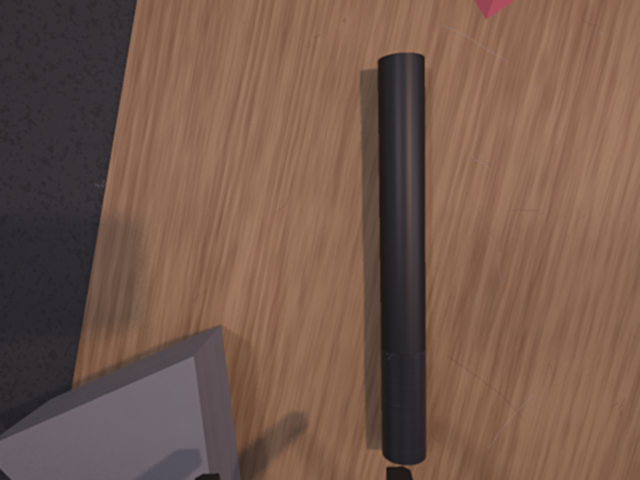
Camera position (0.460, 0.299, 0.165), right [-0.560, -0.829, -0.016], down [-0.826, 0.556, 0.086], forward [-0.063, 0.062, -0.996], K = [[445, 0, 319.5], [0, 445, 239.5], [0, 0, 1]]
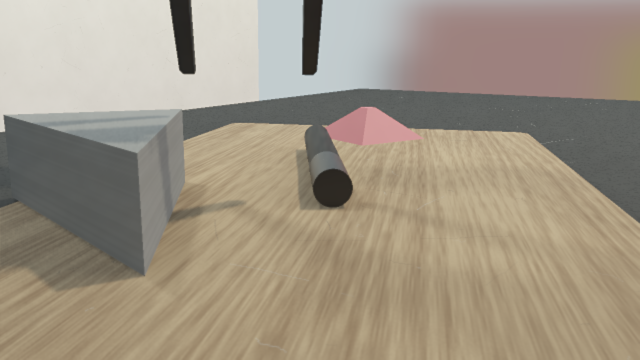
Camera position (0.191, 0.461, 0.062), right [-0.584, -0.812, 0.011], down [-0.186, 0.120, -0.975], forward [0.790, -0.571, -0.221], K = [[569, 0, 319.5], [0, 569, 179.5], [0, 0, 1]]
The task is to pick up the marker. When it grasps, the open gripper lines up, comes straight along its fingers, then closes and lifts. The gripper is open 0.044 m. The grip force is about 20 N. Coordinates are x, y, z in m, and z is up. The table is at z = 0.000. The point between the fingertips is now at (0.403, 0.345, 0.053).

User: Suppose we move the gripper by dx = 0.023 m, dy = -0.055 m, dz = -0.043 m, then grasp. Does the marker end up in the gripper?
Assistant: Yes.
